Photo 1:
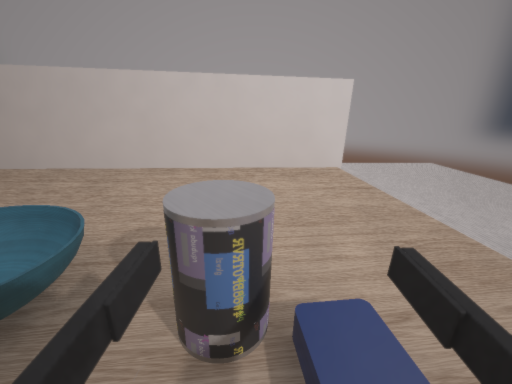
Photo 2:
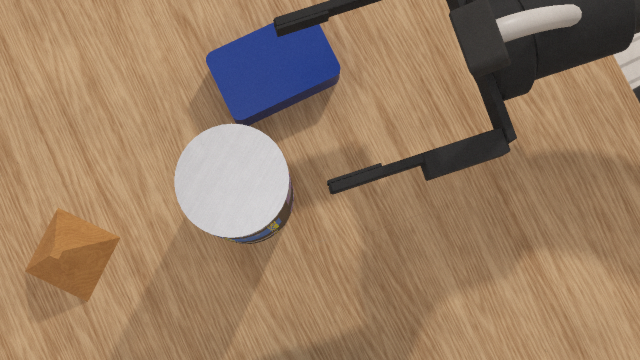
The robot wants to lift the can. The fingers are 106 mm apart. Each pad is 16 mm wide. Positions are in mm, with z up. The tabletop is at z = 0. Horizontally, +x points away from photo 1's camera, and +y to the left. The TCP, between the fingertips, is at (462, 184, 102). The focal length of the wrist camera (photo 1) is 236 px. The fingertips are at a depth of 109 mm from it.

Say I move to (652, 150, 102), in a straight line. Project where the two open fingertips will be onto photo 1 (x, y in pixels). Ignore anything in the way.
(247, 164) and (334, 166)

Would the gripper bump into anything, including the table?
Yes

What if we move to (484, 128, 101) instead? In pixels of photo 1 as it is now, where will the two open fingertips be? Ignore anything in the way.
(277, 234) and (469, 238)

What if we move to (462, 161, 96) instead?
(209, 266) and (434, 271)
